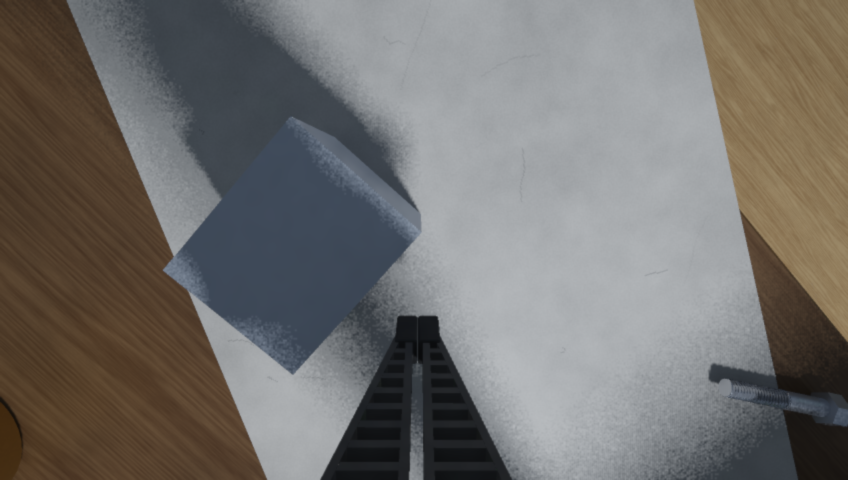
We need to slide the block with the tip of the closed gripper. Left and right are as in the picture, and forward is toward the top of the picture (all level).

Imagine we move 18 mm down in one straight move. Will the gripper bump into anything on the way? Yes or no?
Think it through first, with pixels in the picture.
Path of the gripper's tip: (417, 326) to (417, 313)
Height above the table: 42 mm to 24 mm
Nothing is in the way.
Answer: No
